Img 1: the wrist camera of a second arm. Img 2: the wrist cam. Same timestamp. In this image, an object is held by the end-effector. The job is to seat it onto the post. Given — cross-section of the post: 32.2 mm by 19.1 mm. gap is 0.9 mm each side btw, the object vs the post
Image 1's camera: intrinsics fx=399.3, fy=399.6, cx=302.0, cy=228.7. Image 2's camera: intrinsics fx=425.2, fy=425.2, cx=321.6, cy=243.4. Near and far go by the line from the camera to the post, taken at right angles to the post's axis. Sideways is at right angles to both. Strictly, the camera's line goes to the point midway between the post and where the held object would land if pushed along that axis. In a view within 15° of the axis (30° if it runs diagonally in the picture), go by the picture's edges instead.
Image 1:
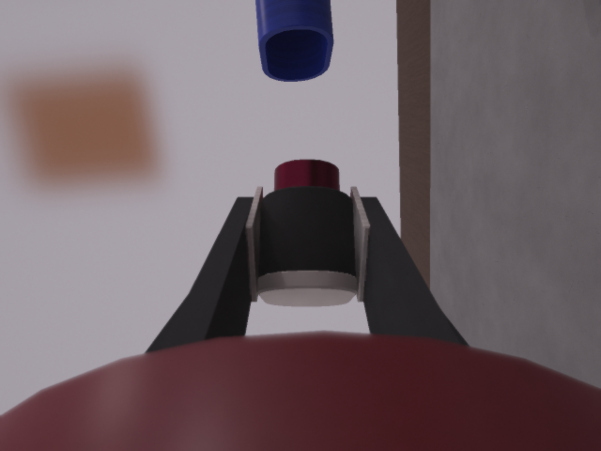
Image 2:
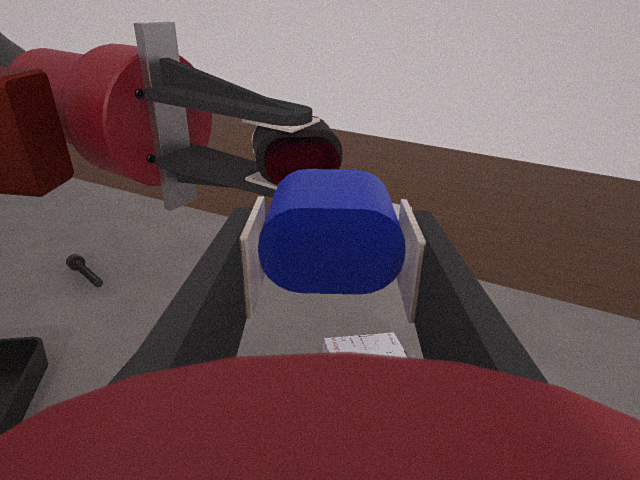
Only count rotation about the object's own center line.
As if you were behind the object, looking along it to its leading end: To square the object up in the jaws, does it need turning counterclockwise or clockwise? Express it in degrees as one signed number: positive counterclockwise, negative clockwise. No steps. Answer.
0
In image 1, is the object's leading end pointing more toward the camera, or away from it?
toward
